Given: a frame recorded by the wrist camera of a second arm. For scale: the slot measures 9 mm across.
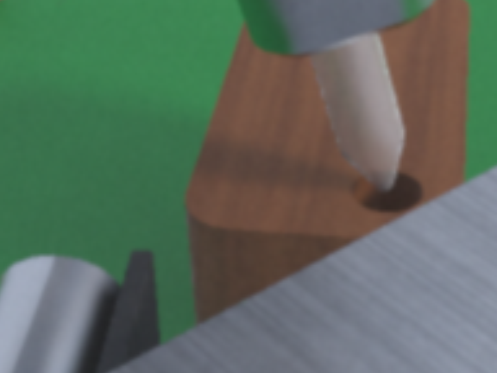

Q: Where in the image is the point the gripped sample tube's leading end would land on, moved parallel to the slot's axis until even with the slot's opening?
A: x=384, y=188
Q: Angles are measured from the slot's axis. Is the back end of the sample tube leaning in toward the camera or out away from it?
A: toward
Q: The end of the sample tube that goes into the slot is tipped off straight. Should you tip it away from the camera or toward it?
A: toward
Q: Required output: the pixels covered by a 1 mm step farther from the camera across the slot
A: 4.7
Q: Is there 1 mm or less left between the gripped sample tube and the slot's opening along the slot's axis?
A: Yes
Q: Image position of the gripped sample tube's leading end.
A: x=384, y=185
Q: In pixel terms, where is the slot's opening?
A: x=387, y=191
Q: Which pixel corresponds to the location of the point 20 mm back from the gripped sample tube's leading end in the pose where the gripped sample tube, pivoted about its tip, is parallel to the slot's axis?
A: x=389, y=41
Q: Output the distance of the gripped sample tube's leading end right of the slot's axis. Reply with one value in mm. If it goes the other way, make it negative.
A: 0
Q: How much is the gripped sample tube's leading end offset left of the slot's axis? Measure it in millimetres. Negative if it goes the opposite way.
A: 0
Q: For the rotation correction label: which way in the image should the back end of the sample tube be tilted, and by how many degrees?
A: Right, 14°
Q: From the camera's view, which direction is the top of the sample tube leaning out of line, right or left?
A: Left
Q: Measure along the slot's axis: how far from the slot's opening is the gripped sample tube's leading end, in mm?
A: 0 mm
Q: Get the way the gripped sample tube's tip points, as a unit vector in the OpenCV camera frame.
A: [0.20, 0.71, 0.68]
